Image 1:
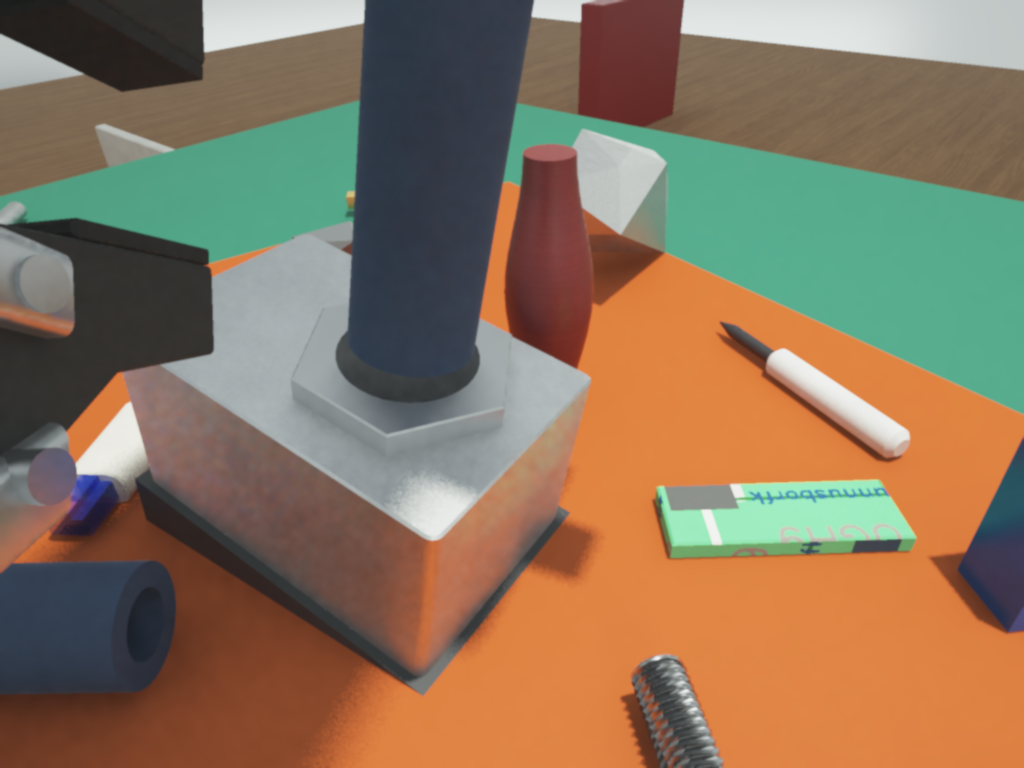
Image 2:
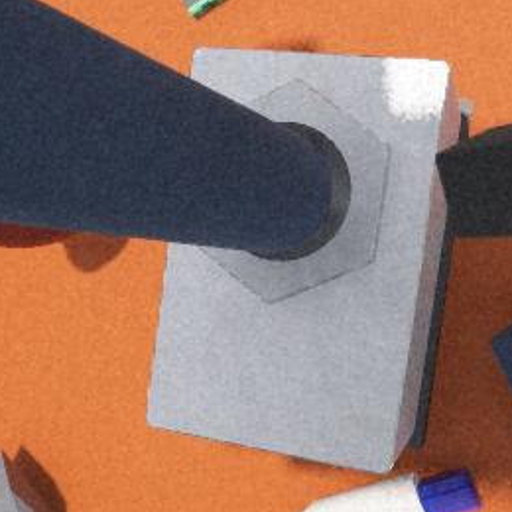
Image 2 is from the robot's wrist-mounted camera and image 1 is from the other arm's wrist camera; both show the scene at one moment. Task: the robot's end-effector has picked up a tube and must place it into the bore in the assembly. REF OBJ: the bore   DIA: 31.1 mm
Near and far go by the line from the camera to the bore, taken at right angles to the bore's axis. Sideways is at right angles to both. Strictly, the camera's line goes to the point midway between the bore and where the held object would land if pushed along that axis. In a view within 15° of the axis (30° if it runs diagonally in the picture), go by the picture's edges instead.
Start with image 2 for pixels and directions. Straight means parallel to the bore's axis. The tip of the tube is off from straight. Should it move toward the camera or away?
away
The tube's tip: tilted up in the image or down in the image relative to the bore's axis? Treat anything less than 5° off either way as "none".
none
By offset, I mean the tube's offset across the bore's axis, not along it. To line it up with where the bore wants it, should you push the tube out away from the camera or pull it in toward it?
Pull in
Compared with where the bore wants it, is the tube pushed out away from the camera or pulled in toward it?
Pushed out
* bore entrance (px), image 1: (408,354)
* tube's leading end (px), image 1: (411,340)
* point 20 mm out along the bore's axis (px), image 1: (412,276)
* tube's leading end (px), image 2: (272,191)
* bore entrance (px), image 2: (282,191)
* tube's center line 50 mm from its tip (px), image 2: (162,158)
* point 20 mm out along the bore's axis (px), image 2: (256,180)
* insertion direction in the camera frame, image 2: [0.30, -0.02, 0.95]
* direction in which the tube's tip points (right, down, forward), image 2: [0.40, -0.02, 0.92]
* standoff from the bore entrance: 2.7 mm
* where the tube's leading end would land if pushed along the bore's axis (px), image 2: (275,193)
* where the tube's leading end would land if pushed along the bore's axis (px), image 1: (411,350)
